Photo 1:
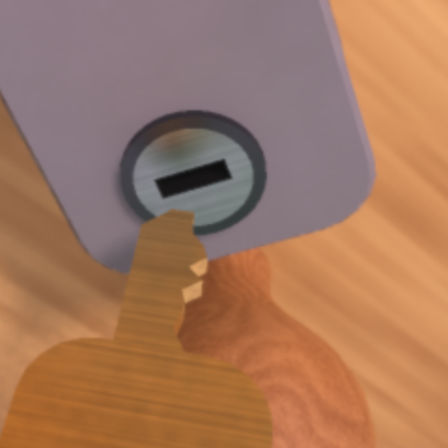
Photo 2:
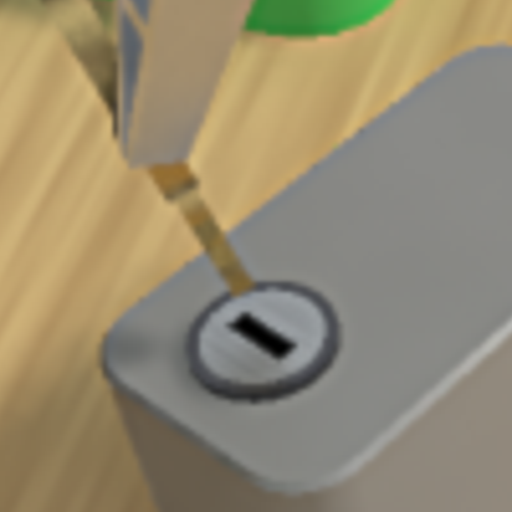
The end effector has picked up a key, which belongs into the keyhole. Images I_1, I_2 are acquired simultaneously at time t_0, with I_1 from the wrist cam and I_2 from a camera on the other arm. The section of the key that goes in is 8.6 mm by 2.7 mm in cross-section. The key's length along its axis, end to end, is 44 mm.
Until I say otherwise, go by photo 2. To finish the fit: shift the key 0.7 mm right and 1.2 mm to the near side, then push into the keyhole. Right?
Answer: No. Tilt the key's tail end 13° right and 7° to the near side, pivoting on its tip. Twist it 22° counterclockwise, as seen from its tail end. Then make that move, and slide it straight in.

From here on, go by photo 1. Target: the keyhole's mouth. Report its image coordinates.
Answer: [193, 178]

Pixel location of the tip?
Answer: [182, 218]

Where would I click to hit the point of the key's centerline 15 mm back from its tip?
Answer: [160, 325]

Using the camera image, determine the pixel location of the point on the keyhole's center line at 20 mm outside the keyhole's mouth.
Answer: [197, 290]

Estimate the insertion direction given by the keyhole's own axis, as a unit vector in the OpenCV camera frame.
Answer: [0.05, -0.55, 0.83]

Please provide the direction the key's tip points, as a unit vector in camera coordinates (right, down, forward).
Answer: [0.21, -0.70, 0.69]

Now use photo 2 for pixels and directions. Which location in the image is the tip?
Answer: [241, 286]

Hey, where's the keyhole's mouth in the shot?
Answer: [262, 336]

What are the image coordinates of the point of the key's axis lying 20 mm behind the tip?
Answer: [159, 153]

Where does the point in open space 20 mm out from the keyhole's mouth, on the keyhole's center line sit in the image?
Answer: [226, 209]

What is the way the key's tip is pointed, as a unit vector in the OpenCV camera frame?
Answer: [0.31, 0.64, 0.71]

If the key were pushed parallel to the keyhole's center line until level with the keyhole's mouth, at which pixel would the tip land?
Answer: [254, 330]

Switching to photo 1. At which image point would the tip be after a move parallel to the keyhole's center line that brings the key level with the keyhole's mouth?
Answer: [182, 181]
